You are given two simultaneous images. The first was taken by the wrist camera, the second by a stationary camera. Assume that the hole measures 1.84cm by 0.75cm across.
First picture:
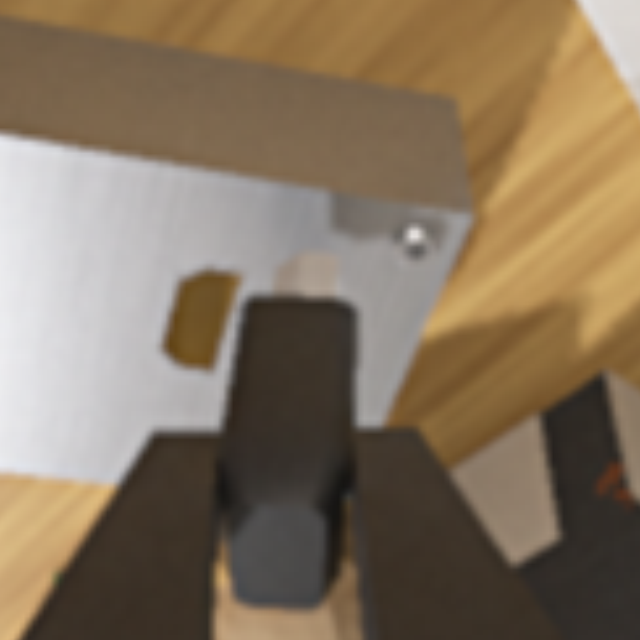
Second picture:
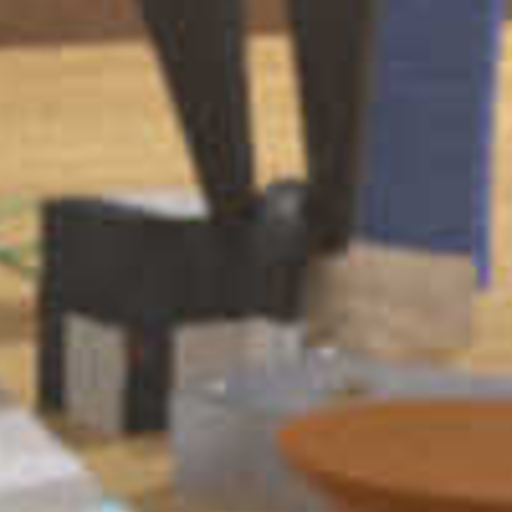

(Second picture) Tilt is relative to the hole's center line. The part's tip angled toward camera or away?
away

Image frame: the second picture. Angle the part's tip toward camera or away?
toward

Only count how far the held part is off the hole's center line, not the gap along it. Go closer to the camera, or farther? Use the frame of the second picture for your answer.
Farther.

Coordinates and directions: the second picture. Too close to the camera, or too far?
Too close.

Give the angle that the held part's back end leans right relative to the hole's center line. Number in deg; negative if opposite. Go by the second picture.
6

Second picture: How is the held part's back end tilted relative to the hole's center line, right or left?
Right

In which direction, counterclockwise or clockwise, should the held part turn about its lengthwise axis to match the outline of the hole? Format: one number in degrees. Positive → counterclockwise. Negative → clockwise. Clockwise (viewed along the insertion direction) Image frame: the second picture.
-14

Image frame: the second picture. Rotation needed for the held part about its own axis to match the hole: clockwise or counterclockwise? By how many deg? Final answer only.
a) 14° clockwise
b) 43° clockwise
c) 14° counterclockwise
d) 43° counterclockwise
a

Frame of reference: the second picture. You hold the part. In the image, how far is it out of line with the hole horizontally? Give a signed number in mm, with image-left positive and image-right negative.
+15.3 mm

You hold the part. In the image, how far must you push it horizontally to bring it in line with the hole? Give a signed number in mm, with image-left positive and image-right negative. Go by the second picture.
-15.3 mm

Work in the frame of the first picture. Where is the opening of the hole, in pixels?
[198, 320]

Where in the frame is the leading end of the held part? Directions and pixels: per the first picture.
[307, 307]

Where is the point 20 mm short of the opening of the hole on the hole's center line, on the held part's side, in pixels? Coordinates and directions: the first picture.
[193, 446]

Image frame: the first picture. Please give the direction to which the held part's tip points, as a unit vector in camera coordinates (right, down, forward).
[0.08, -0.69, 0.72]

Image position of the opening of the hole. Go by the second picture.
[348, 392]

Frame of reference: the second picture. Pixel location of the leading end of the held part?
[274, 356]

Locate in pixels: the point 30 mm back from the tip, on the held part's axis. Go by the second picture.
[291, 212]

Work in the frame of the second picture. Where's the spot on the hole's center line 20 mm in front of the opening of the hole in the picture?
[350, 296]

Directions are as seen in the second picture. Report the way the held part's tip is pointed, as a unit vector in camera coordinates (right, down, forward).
[-0.10, 0.99, 0.11]

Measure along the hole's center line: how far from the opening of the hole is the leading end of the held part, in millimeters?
8.3 mm

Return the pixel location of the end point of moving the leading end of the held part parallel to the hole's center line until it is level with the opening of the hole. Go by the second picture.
[273, 396]

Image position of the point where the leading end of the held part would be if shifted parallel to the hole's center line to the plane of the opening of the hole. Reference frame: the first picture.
[305, 257]

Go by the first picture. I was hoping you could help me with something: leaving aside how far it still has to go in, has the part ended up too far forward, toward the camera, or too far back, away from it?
forward

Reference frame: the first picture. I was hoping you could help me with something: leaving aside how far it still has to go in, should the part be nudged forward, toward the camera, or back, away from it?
back

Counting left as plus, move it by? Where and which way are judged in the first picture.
12.9 mm
